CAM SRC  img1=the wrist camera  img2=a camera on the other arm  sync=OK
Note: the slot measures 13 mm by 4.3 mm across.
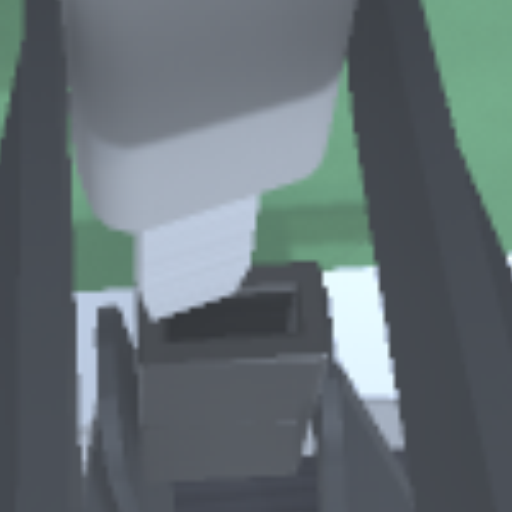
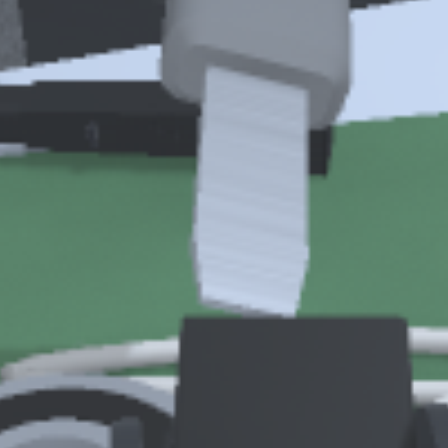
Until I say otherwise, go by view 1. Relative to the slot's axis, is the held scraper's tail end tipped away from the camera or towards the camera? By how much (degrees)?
0 degrees

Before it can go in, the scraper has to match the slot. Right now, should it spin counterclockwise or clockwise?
clockwise

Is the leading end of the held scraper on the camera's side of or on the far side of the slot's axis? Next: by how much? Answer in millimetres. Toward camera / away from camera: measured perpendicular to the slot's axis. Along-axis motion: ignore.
camera's side, 1.2 mm

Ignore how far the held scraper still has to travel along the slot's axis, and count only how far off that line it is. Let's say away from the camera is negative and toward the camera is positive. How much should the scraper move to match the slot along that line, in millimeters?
-1.2 mm
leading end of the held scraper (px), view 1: (191, 302)
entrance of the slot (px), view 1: (231, 313)
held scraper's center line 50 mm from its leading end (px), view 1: (204, 88)
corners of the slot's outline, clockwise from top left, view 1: (165, 296), (294, 288), (298, 330), (167, 338)
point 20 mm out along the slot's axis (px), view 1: (239, 244)
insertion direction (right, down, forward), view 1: [0.00, 0.46, 0.89]
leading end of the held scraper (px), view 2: (247, 311)
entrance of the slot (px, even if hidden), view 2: (294, 359)
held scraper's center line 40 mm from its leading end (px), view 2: (256, 66)
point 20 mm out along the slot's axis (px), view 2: (294, 219)
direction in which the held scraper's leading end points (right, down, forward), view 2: [-0.01, 0.71, -0.70]
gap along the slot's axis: 5.8 mm
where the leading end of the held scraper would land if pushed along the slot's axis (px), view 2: (245, 354)
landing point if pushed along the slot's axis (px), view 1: (190, 320)
